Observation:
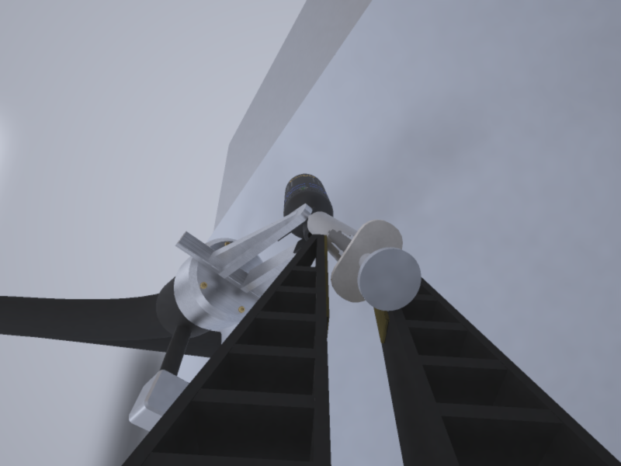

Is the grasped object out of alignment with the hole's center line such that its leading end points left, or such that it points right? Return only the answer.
left
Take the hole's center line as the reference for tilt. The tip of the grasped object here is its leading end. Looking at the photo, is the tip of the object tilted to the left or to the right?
To the left.
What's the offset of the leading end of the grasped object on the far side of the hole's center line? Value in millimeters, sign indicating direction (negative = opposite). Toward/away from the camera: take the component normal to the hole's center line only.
-13.4
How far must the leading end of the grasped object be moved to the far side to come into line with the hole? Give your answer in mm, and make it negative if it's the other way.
13.4
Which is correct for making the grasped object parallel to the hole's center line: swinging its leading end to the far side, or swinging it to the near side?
near side
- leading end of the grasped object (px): (311, 217)
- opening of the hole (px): (312, 235)
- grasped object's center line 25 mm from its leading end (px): (320, 224)
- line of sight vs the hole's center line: 20°
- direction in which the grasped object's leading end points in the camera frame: [-0.15, -0.16, 0.98]
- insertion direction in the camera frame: [-0.05, -0.32, 0.94]
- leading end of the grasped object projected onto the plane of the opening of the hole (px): (310, 210)
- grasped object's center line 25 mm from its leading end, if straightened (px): (315, 234)
